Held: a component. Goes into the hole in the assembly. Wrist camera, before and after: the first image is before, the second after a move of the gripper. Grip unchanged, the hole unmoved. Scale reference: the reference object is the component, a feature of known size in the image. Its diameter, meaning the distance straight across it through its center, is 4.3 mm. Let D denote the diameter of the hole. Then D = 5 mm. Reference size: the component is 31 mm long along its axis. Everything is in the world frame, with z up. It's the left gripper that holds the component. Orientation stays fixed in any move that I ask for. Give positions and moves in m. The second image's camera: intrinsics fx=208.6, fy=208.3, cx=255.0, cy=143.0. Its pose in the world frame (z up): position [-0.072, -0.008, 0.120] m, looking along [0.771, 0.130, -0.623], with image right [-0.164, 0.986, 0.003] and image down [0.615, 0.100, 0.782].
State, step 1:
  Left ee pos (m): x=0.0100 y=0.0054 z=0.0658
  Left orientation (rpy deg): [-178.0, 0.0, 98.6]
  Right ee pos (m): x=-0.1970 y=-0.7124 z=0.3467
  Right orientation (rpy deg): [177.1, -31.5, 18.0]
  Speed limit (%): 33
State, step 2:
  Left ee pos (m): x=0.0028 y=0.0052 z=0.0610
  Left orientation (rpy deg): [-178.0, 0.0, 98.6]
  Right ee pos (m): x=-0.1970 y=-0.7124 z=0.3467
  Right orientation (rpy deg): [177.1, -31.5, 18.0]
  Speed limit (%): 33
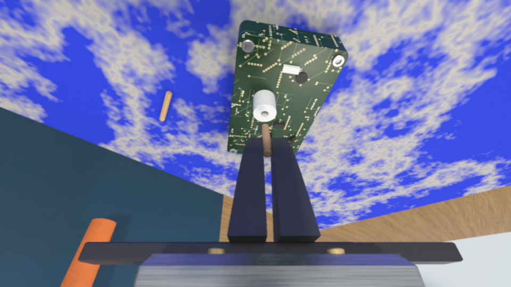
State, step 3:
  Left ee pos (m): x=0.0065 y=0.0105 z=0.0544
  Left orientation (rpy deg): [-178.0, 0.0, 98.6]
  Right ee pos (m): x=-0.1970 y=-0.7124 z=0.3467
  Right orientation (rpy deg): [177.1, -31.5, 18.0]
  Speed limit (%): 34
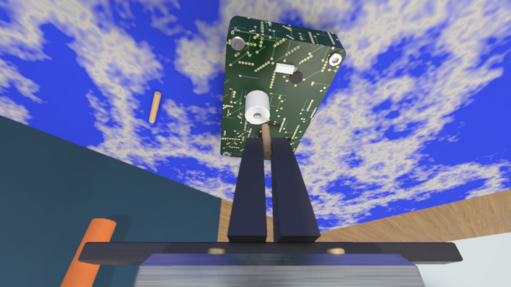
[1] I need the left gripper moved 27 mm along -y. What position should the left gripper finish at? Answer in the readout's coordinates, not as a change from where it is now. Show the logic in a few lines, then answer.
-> Now at x=0.0065 y=0.0105 z=0.0544
Move by x=0.0000 y=-0.0270 z=0.0000
x: 0.0065 + 0.0000 = 0.0065
y: 0.0105 - 0.0270 = -0.0165
z: 0.0544 + 0.0000 = 0.0544
Answer: x=0.0065 y=-0.0165 z=0.0544
